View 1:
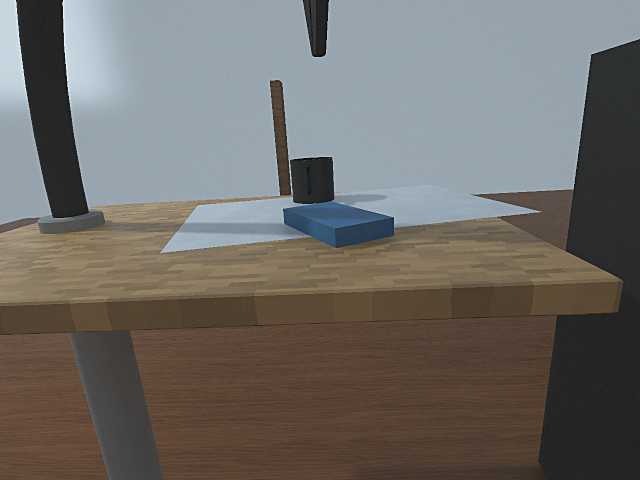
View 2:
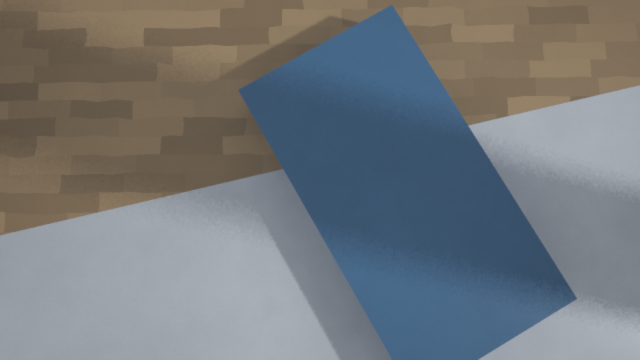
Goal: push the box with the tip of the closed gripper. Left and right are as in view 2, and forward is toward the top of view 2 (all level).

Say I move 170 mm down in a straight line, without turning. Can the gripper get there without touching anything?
Yes
